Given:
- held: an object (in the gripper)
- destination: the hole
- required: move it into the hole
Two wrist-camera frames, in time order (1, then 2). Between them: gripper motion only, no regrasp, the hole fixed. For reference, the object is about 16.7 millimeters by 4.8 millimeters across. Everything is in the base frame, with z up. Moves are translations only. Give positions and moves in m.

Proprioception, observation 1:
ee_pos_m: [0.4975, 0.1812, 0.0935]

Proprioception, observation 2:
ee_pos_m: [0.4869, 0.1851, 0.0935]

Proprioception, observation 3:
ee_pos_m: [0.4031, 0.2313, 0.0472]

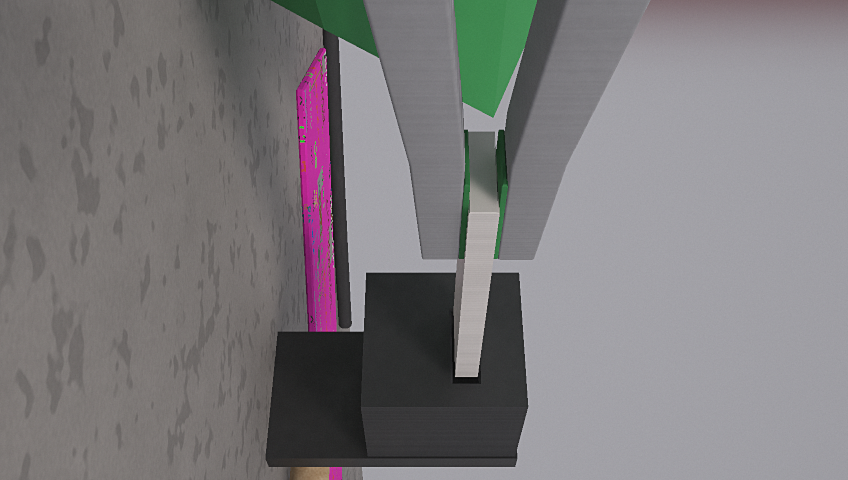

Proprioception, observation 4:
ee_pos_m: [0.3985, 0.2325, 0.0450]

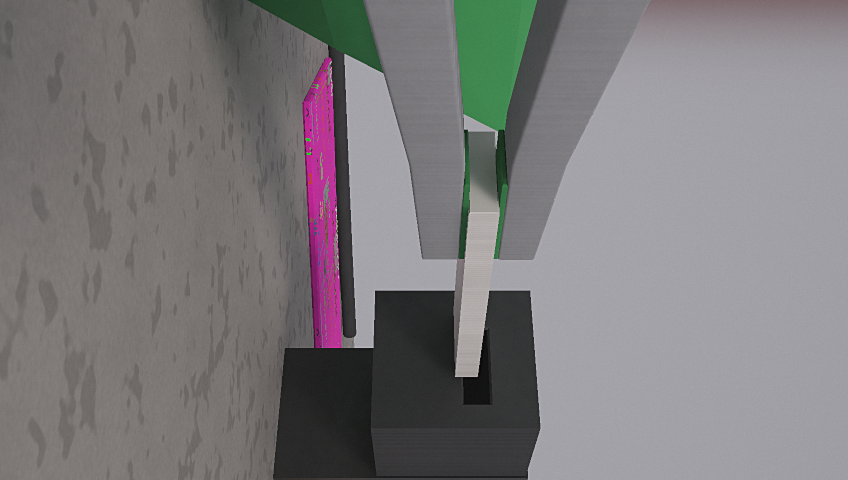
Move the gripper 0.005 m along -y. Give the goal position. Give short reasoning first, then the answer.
Now at [0.3985, 0.2325, 0.0450]
Move by [0.0000, -0.0050, 0.0000]
x: 0.3985 + 0.0000 = 0.3985
y: 0.2325 - 0.0050 = 0.2275
z: 0.0450 + 0.0000 = 0.0450
Answer: [0.3985, 0.2275, 0.0450]
